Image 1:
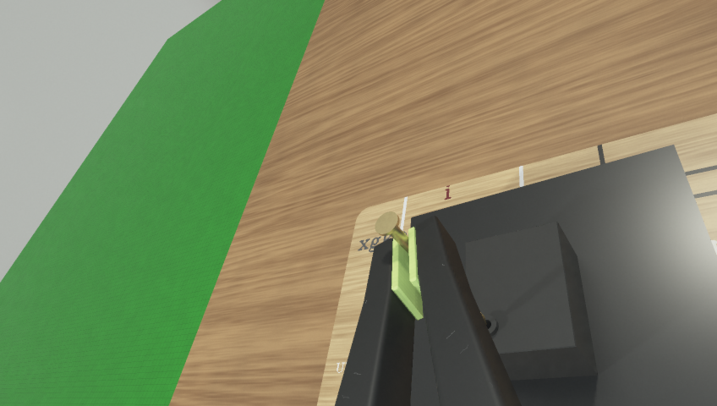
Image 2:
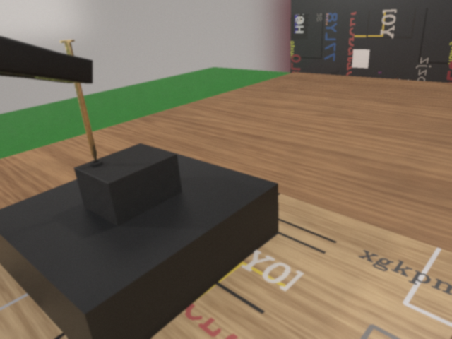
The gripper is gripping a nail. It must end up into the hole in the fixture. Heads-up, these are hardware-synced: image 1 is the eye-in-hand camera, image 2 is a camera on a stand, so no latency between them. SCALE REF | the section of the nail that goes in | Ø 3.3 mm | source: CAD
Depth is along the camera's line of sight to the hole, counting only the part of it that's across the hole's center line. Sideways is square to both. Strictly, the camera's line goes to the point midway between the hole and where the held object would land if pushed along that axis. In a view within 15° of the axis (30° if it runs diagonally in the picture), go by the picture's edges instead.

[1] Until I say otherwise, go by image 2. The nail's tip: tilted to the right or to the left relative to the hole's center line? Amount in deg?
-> right, 0.1°
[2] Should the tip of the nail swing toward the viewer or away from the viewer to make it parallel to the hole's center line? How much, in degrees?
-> toward, 0.6°
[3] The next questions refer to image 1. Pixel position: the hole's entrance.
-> [486, 324]
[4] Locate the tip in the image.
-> [486, 324]
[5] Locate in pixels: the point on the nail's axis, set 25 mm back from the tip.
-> [456, 294]
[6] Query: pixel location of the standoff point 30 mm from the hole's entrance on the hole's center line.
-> [449, 287]
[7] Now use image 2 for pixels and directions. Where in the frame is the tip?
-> [96, 161]
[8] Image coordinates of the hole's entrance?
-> [96, 161]
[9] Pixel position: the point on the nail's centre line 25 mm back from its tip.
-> [86, 122]
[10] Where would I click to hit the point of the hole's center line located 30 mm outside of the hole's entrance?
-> [84, 113]
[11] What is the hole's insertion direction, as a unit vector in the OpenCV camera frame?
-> [0.07, 0.91, 0.41]
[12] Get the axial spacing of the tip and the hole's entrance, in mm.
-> 0.2 mm
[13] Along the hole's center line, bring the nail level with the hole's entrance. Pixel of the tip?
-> [96, 161]
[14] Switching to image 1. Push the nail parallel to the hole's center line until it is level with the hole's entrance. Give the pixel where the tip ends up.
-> [486, 324]
